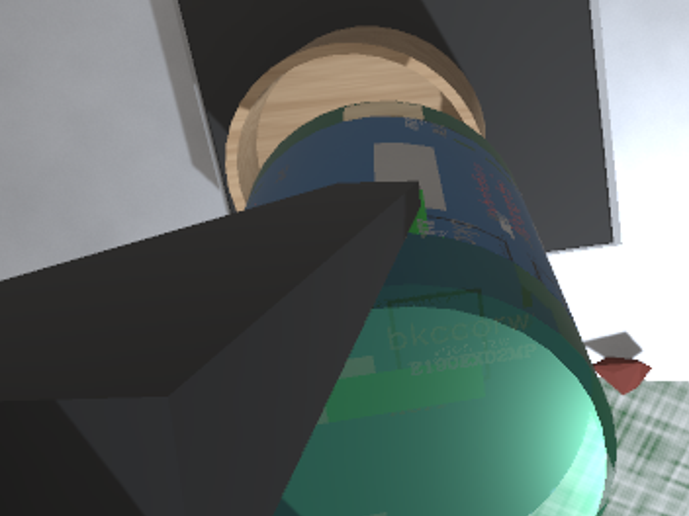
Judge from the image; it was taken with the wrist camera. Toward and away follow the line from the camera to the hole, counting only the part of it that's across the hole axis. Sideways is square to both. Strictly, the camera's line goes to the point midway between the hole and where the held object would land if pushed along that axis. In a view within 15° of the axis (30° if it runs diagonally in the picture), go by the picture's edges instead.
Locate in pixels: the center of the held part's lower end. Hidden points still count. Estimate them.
(389, 229)

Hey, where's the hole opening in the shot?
(359, 171)

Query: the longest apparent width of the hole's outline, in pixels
241

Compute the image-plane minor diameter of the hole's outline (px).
222

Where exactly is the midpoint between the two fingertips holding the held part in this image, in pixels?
(398, 398)

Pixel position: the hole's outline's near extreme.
(401, 64)

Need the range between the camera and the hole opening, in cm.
26.2 cm

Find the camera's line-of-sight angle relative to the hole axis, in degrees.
16

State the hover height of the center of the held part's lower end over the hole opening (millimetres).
54.8

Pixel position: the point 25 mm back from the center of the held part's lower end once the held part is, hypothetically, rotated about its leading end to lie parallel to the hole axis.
(378, 268)

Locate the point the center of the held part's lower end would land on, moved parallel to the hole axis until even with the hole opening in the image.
(407, 169)

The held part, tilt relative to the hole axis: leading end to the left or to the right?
left

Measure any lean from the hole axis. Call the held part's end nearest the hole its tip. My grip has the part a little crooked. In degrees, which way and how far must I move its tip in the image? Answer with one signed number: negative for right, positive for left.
-7°

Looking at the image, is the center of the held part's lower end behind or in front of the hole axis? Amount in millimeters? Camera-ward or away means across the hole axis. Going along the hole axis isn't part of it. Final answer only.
5.9 mm in front

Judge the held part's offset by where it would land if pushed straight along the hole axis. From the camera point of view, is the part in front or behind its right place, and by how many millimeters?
In front, 5.9 mm

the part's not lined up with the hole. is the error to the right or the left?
to the right

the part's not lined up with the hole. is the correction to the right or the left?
to the left

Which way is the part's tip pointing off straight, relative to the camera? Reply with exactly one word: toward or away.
toward

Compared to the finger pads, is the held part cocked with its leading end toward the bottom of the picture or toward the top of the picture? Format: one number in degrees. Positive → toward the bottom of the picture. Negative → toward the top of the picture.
-10

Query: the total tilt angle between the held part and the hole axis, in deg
8
